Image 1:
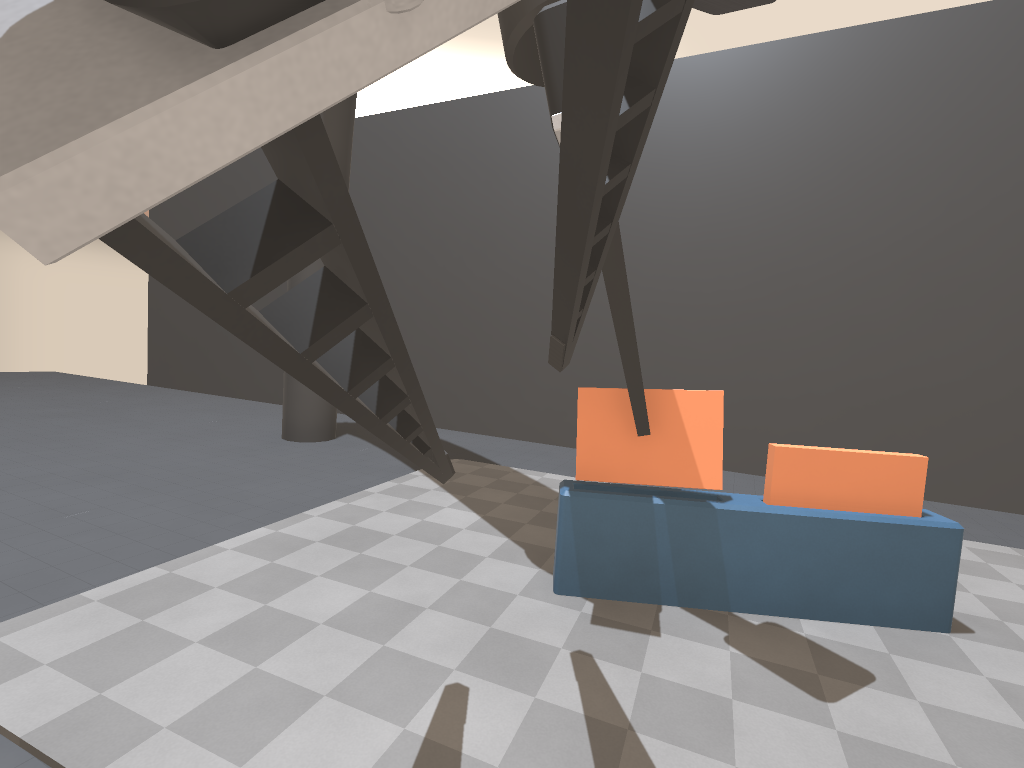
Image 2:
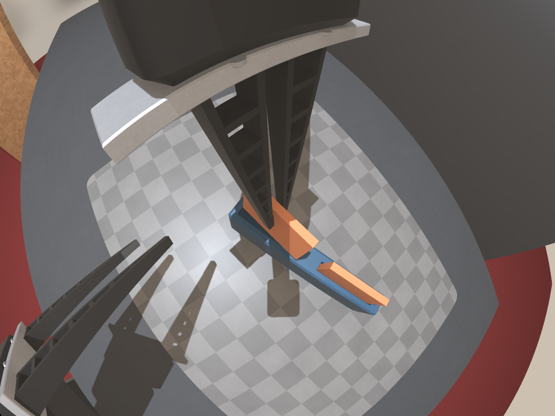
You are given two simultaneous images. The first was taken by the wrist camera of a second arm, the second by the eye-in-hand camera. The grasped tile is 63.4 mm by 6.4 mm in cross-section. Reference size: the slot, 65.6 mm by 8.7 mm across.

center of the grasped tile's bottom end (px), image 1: (646, 484)
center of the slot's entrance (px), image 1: (646, 491)
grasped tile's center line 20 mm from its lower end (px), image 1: (647, 439)
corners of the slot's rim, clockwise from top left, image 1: (573, 483), (717, 495), (723, 500), (574, 488)
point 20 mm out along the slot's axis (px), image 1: (649, 448)
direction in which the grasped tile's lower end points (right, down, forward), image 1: [-0.03, 1.00, -0.04]
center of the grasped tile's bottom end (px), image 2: (271, 230)
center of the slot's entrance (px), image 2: (271, 231)
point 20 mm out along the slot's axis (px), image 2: (274, 226)
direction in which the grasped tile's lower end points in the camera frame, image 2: [-0.18, 0.41, 0.90]
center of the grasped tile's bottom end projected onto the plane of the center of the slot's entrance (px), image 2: (270, 231)
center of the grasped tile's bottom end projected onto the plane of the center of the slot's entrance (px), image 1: (645, 491)

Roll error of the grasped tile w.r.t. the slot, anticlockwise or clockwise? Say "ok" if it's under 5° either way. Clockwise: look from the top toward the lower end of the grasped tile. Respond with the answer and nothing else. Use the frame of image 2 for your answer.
clockwise

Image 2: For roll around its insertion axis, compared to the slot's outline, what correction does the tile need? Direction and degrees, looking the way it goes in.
Counterclockwise 10°

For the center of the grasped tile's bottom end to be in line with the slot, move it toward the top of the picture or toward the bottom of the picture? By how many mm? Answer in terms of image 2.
0.2 mm down

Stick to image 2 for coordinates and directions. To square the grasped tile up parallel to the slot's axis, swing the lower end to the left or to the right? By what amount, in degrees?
2° right

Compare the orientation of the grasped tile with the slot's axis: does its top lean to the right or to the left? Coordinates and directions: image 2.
right

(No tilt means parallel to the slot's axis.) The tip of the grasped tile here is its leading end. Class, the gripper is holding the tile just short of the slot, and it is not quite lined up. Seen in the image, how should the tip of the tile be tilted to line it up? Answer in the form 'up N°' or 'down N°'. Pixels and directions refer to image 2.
up 6°

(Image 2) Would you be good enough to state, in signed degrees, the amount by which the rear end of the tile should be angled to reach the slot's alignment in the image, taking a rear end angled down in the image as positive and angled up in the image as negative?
+6°
